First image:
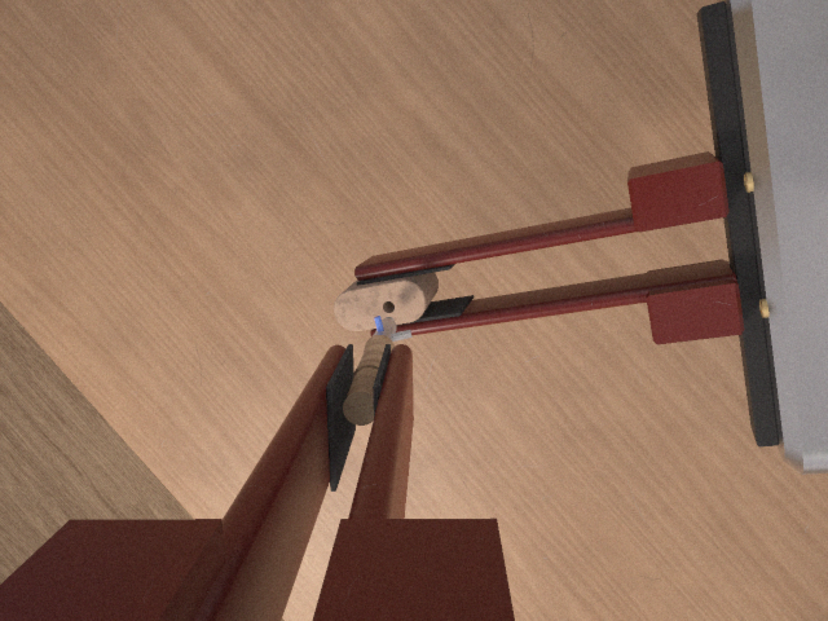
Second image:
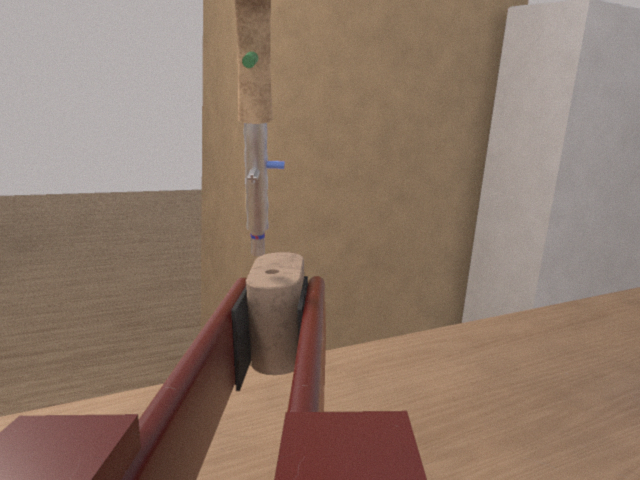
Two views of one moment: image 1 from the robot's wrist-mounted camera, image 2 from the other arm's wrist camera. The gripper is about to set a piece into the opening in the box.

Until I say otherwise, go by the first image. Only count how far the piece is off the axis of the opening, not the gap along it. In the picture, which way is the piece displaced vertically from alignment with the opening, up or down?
Down
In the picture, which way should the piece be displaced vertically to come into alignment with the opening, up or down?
Up
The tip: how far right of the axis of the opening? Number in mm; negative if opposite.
+1.3
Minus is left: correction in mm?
-1.3 mm
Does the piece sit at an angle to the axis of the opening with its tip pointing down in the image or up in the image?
Down
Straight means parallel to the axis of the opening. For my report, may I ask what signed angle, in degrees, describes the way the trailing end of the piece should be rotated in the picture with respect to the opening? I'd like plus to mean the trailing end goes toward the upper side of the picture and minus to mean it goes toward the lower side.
-6°
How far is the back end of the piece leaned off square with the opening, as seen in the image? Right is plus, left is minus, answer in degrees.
10°
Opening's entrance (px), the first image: [388, 307]
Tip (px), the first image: [388, 322]
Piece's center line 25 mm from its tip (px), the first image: [382, 341]
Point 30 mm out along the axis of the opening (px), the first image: [362, 338]
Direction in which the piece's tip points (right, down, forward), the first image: [0.03, -0.19, 0.98]
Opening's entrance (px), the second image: [272, 271]
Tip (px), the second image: [258, 253]
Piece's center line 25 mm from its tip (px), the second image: [256, 160]
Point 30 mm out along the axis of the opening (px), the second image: [266, 156]
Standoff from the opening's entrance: 5.3 mm
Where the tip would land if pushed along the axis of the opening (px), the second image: [259, 272]
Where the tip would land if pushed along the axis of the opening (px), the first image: [392, 317]
